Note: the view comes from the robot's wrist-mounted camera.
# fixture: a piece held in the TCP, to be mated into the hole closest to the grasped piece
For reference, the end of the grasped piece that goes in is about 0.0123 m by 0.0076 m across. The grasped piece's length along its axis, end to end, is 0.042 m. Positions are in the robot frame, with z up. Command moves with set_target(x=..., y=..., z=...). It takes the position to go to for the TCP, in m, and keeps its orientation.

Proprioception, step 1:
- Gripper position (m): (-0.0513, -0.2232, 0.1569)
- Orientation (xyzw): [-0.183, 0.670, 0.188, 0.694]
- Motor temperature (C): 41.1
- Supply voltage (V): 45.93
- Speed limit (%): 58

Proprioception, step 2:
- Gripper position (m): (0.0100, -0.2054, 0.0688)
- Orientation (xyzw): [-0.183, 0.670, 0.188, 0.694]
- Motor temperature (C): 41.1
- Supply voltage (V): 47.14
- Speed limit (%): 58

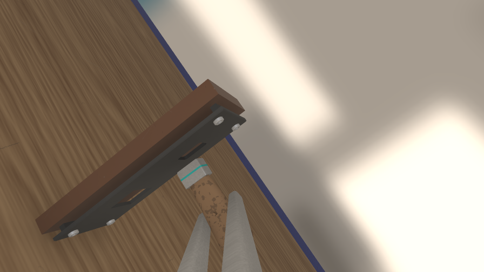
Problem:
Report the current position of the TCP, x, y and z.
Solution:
(0.0100, -0.2054, 0.0688)
